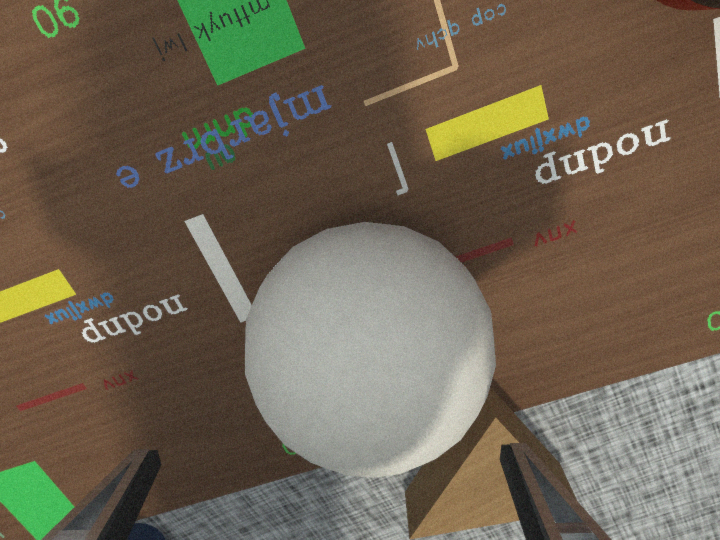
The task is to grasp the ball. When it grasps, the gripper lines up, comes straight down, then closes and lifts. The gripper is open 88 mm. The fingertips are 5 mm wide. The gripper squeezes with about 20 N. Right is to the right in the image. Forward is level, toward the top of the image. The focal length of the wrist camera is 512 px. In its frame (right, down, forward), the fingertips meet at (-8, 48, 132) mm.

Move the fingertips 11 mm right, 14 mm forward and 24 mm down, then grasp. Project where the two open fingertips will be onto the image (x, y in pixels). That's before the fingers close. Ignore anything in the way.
(219, 357) and (522, 352)

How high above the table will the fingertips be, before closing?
40 mm

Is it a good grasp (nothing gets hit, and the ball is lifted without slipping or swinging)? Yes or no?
Yes

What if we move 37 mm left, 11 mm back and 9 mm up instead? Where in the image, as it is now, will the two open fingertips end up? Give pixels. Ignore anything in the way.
(9, 516) and (357, 511)

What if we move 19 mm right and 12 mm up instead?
(223, 494) and (594, 488)

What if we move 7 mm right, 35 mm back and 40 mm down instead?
(235, 446) and (481, 442)
